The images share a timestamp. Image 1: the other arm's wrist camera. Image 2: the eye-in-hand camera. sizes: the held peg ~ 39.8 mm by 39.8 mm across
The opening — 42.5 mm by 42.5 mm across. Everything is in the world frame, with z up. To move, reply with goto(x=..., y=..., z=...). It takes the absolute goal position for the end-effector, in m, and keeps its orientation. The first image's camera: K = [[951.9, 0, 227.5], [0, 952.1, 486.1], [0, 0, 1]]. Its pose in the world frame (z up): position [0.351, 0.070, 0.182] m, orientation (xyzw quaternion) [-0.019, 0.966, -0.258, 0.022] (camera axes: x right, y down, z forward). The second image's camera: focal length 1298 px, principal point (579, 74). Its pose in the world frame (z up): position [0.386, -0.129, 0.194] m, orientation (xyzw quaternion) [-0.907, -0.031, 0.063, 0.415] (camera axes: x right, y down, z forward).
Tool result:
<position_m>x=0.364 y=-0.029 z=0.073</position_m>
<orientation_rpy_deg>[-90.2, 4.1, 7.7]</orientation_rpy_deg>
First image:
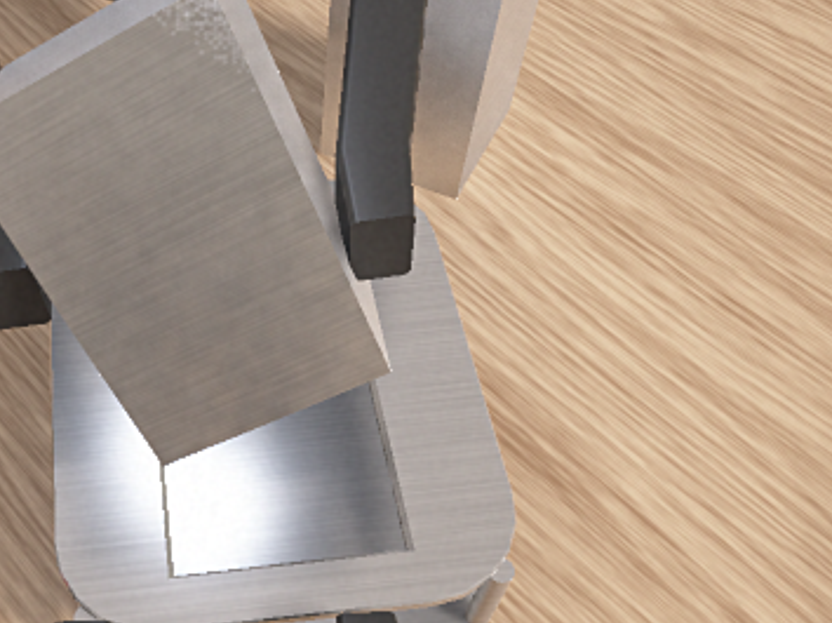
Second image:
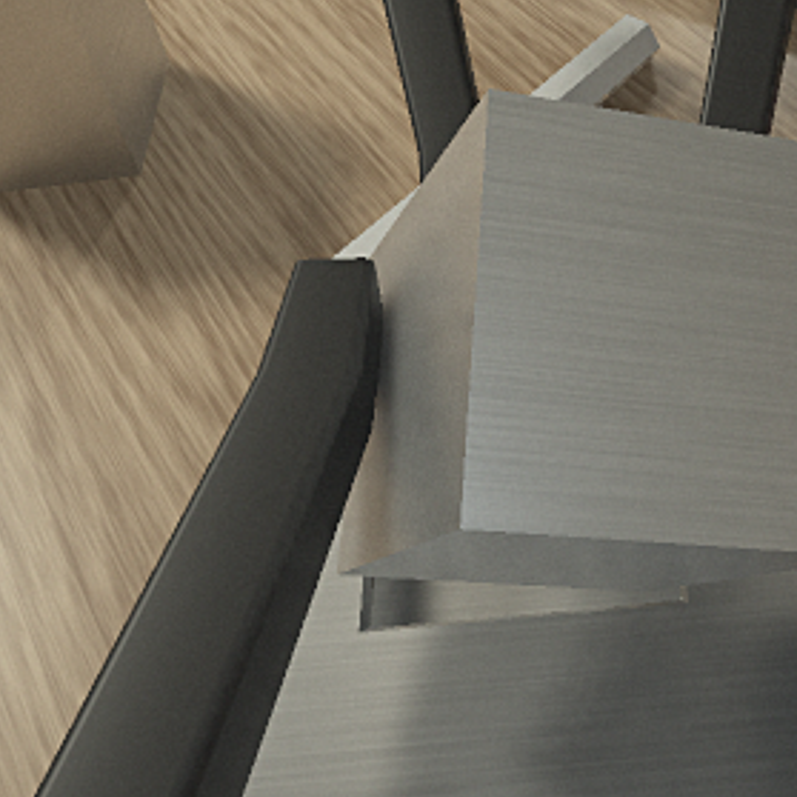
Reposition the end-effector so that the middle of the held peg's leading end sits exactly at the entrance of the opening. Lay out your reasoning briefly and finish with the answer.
Now at x=0.364 y=-0.029 z=0.073
Move by x=-0.001 y=0.007 z=-0.022
x: 0.364 - 0.001 = 0.363
y: -0.029 + 0.007 = -0.022
z: 0.073 - 0.022 = 0.051
Answer: goto(x=0.363, y=-0.022, z=0.051)

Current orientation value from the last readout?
[-90.2, 4.1, 7.7]

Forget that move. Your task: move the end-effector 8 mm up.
goto(x=0.364, y=-0.029, z=0.081)
